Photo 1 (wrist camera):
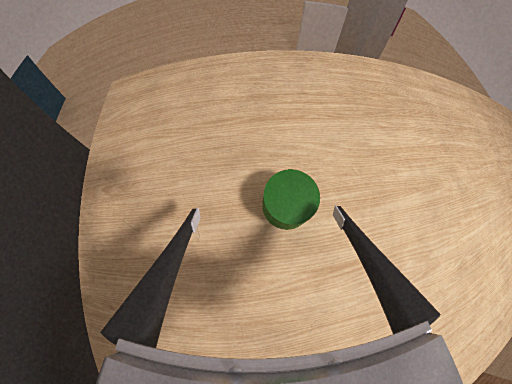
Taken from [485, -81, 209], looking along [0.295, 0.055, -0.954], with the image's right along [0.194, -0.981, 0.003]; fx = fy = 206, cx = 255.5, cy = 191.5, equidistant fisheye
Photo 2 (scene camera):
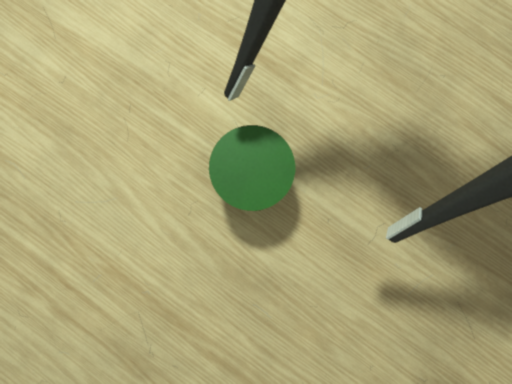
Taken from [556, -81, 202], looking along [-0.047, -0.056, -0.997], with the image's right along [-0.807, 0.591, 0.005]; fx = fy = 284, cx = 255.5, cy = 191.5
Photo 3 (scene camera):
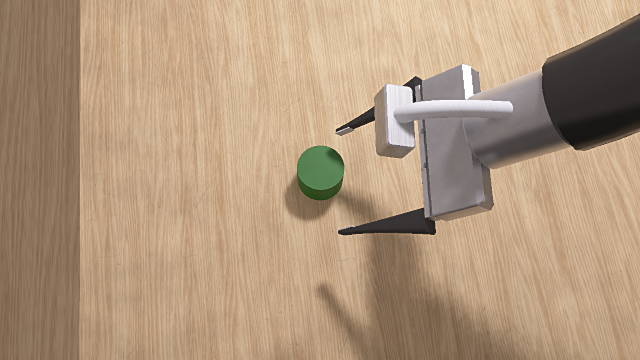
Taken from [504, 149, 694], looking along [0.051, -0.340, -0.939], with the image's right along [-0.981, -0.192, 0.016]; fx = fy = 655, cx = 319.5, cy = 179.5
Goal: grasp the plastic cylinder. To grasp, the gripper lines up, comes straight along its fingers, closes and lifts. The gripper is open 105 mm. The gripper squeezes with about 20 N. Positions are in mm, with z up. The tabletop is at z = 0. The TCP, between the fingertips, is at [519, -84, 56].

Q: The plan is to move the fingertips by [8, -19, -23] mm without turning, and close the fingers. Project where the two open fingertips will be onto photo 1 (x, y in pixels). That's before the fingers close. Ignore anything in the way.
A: [229, 214] and [344, 211]

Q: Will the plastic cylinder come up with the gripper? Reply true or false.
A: false
